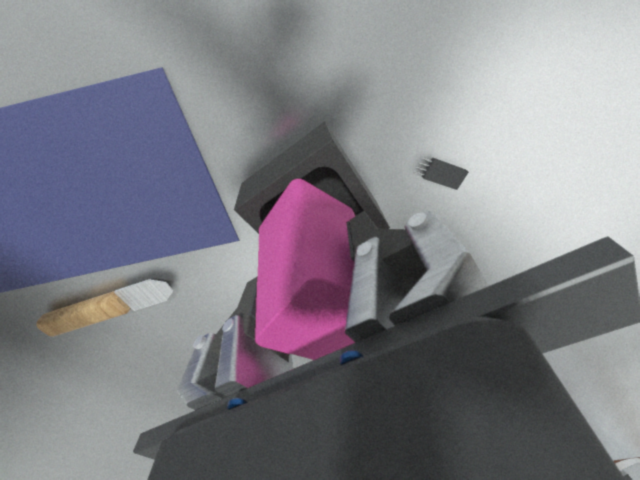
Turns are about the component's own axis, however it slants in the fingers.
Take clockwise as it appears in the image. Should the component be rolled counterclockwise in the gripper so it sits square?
No
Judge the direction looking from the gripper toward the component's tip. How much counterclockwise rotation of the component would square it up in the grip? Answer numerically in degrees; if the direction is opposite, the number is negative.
-17
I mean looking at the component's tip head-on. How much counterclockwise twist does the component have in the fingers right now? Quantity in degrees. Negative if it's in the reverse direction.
-17
